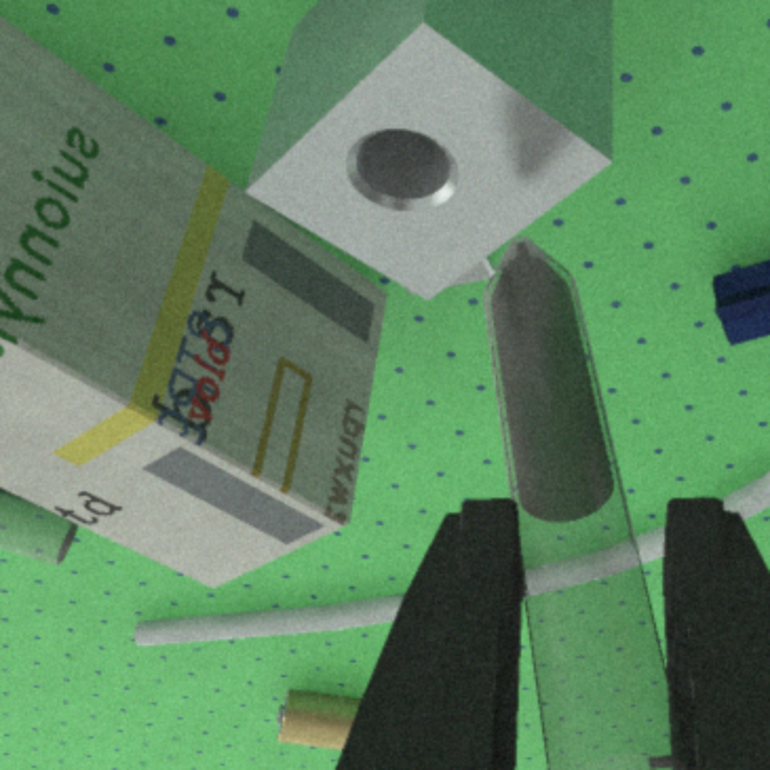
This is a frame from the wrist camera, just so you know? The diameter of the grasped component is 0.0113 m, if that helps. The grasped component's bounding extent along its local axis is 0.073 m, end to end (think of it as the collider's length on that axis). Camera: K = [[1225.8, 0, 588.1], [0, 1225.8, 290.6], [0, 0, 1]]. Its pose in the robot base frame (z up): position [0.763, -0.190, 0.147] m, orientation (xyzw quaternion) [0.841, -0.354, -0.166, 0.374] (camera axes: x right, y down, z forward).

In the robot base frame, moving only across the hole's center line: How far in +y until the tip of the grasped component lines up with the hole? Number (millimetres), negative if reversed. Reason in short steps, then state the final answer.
Move right ≈ -15.7 mm, along [0.57, -0.82, 0.00]
Move away from the camera ≈ -3.8 mm, along [-0.82, -0.57, 0.00]
y: -15.7 × -0.82 + -3.8 × -0.57 = 15.0 mm
Final answer: 15.0

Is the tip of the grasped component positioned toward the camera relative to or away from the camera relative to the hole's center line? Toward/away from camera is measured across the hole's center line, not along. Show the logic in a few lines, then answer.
Tip at x=521, y=244, hole at x=402, y=171
Gap along the axis ≈ 6.5 mm
Pushed straight in, it lands at x=523, y=208
Its miss has a component of 21.6 px away from the camera
Scale that way ≈ 5.7 px/mm
Offset = 21.6 / 5.7 = 3.8 mm
Final answer: Away

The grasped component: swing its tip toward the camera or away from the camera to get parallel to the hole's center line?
Toward

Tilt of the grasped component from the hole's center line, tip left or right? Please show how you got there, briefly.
Tip at x=521, y=244
50 mm back along its center line: x=580, y=565
If it were straight, that would be at x=495, y=613
The difference has a component of 73.4 px right
At about 10.39 px/mm, that's 73.4 / 10.39 = 7.1 mm
Its rear end leans asin(7.1 / 50) = 8° that way, so its tip points left
Final answer: Left

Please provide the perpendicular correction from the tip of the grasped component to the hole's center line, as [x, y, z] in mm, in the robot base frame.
[-5.8, 15.1, 0.0]

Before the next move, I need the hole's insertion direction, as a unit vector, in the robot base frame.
[0.00, 0.00, -1.00]

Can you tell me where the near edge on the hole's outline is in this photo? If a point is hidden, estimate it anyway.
x=404, y=135

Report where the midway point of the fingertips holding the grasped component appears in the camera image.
x=592, y=535

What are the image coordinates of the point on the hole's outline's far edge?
x=400, y=204

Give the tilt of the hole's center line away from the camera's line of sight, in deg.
44

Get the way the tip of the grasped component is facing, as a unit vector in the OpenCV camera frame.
[-0.15, -0.63, 0.76]

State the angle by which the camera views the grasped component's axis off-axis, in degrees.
38
